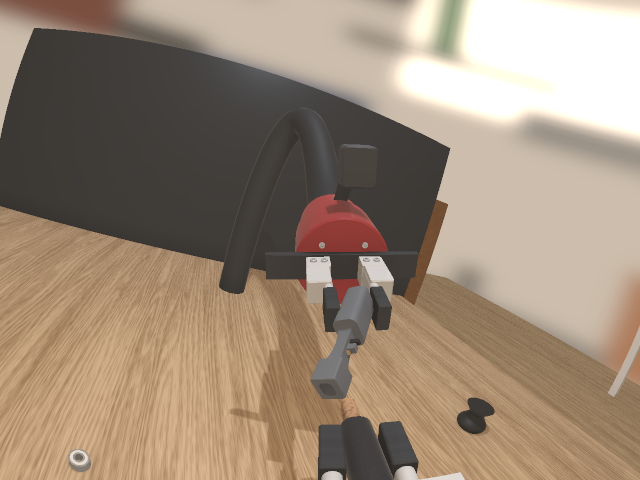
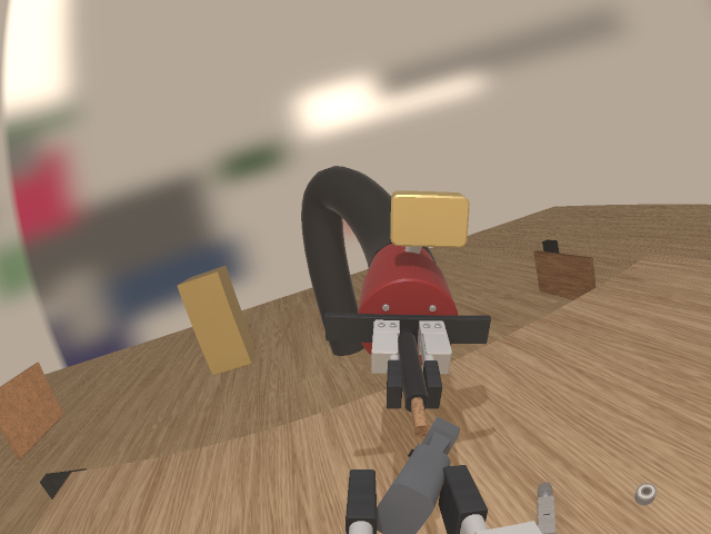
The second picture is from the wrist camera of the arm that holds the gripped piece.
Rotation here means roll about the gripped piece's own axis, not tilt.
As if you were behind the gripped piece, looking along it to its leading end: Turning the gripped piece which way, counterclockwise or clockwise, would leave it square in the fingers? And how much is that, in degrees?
Counterclockwise, 26 degrees

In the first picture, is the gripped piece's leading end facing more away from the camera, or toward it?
Toward

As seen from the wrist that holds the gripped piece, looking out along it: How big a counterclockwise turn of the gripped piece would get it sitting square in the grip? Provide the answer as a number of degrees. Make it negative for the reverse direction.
+26

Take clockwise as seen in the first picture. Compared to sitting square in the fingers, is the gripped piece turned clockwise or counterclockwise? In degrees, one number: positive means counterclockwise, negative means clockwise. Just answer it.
+26

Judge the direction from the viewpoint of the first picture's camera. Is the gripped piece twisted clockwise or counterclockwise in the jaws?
Counterclockwise
